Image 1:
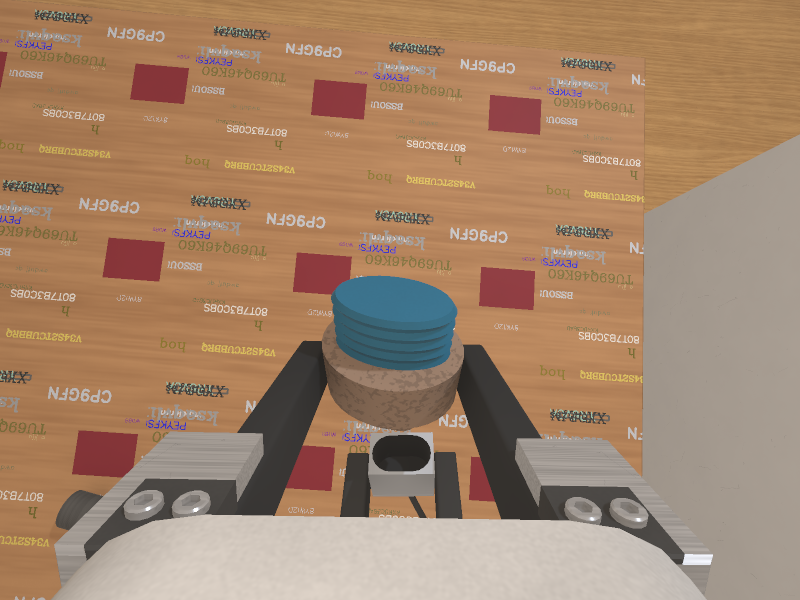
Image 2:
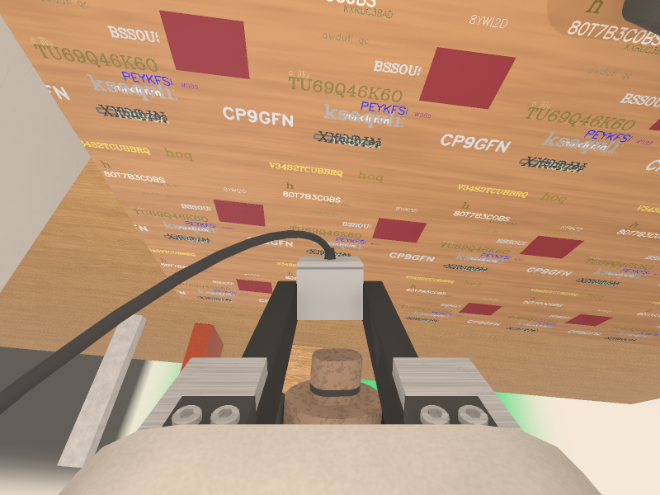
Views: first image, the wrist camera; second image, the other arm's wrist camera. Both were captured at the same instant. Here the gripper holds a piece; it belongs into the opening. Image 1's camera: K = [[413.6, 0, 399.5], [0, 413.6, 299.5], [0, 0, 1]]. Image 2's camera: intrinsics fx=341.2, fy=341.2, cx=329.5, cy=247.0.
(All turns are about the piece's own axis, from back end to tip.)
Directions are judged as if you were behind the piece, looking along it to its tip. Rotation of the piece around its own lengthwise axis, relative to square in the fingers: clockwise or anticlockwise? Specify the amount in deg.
clockwise, 10°

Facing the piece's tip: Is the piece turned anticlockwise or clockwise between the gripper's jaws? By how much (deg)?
anticlockwise, 10°
